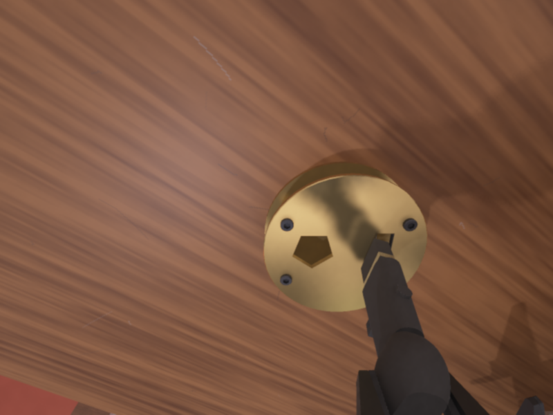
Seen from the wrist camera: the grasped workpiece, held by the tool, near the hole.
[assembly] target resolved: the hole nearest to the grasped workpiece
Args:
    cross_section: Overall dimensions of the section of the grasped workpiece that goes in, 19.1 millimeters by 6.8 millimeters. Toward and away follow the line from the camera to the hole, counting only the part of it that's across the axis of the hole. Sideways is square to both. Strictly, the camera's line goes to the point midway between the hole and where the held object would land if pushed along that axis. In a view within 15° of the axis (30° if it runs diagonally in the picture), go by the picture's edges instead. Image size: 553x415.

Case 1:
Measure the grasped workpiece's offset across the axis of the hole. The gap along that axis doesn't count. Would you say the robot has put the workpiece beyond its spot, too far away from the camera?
No
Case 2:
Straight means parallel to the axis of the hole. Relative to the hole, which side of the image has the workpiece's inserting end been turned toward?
Right
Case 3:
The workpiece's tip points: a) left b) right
b
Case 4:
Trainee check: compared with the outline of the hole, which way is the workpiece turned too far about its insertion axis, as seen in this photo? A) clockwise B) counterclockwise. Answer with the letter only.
A
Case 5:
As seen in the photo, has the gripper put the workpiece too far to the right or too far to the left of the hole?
It has put it too far to the left.
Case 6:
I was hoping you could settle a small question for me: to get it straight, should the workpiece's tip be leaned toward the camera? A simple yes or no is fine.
Yes
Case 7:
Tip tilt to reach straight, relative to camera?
6° toward the camera.
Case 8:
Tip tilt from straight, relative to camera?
6° away from the camera.
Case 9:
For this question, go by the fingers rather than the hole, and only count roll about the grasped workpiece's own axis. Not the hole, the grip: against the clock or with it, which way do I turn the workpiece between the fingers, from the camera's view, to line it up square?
against
